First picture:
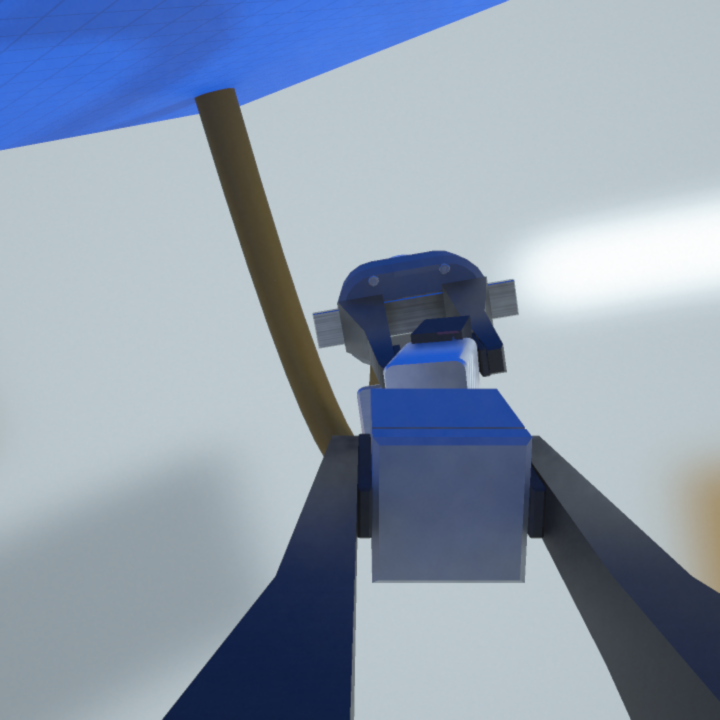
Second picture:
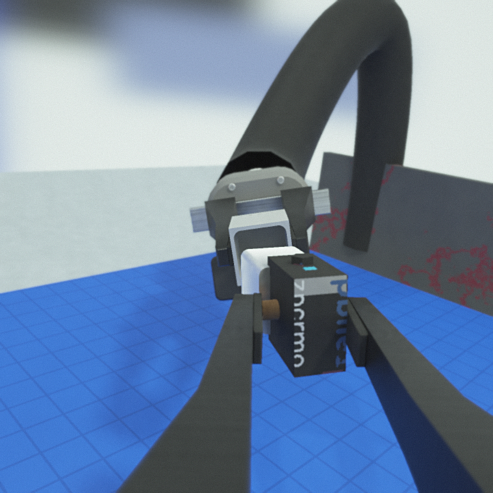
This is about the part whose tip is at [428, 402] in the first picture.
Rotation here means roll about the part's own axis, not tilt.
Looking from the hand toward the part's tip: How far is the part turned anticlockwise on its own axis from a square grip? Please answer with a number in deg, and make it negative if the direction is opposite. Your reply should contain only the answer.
3
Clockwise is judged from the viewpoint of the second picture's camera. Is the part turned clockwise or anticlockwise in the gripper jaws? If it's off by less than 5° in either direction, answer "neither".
neither
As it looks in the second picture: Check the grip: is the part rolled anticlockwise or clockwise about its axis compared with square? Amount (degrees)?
anticlockwise, 3°
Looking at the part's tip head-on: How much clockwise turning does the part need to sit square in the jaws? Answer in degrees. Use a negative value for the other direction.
-3
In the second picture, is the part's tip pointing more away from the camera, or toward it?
away
